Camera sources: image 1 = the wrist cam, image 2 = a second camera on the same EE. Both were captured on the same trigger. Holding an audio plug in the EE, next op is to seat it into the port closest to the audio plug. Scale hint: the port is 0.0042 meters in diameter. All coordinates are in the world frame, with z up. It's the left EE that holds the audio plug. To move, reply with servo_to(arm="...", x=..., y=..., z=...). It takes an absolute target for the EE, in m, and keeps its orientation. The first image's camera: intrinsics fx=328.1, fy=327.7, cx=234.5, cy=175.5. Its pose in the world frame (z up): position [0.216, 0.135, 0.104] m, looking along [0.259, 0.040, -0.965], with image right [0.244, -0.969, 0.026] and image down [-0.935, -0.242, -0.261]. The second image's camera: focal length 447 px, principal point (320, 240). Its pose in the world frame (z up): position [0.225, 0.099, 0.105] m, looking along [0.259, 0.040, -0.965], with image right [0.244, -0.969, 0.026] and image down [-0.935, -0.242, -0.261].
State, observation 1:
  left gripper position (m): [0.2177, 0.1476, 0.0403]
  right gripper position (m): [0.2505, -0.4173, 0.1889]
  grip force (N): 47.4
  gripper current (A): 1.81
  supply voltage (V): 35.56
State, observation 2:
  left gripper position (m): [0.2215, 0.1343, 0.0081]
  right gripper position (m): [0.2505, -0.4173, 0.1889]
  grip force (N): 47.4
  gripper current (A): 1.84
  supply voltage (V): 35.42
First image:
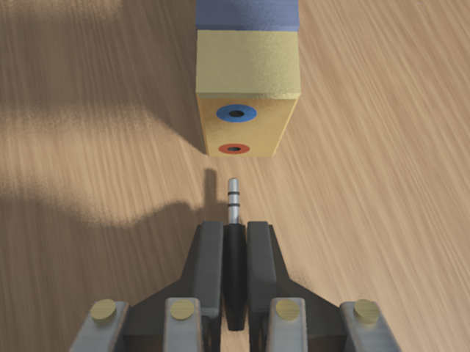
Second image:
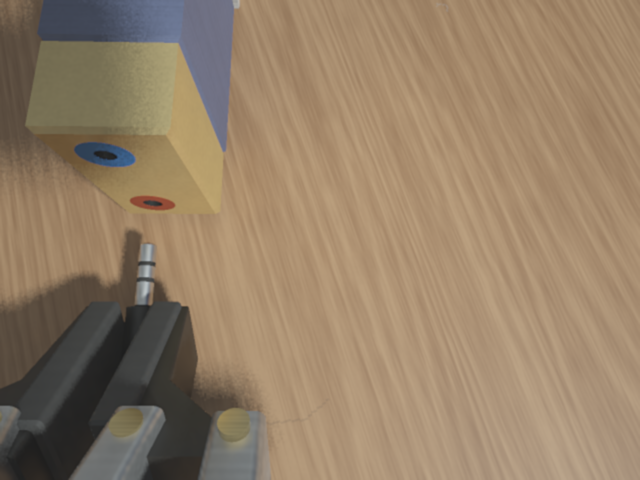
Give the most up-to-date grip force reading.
47.4 N

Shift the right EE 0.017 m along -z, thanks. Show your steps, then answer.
Now at [0.2505, -0.4173, 0.1889]
Move by [0.0000, 0.0000, -0.0170]
x: 0.2505 + 0.0000 = 0.2505
y: -0.4173 + 0.0000 = -0.4173
z: 0.1889 - 0.0170 = 0.1719
Final answer: servo_to(arm="right", x=0.2505, y=-0.4173, z=0.1719)
